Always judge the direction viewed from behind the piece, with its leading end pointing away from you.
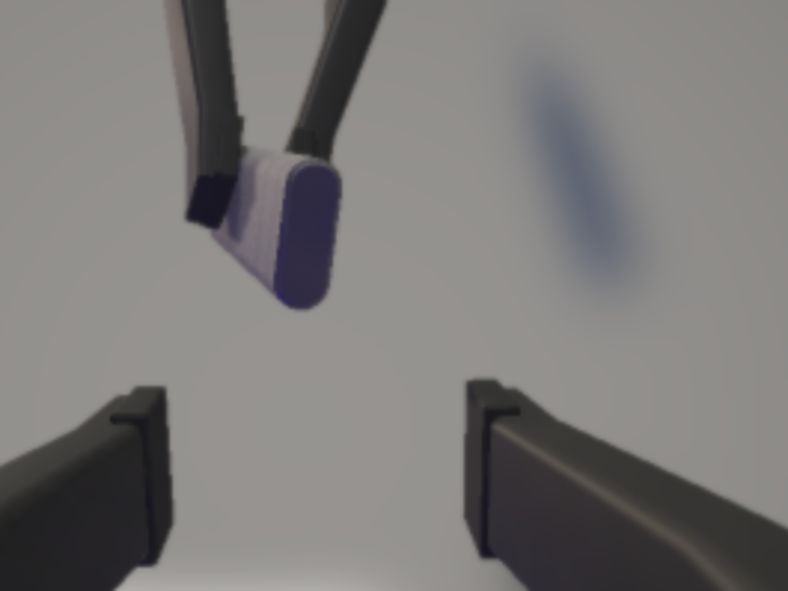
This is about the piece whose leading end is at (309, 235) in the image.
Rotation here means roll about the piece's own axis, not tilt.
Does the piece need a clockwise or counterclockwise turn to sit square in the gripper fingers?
counterclockwise

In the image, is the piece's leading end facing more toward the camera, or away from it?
toward

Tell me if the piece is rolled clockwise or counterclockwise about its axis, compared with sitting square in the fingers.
clockwise
